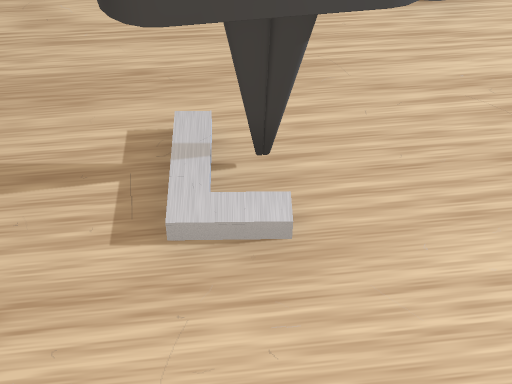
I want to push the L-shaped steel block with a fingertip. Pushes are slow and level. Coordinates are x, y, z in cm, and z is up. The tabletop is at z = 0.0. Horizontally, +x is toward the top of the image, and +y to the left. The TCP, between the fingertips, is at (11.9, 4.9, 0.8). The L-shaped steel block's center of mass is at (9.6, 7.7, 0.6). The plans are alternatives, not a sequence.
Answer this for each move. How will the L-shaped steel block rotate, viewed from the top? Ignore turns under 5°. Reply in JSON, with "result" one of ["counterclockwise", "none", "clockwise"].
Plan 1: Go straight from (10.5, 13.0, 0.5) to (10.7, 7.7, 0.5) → {"result": "clockwise"}
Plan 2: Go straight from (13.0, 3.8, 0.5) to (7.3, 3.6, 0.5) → {"result": "clockwise"}
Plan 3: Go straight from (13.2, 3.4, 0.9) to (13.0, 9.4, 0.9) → {"result": "counterclockwise"}
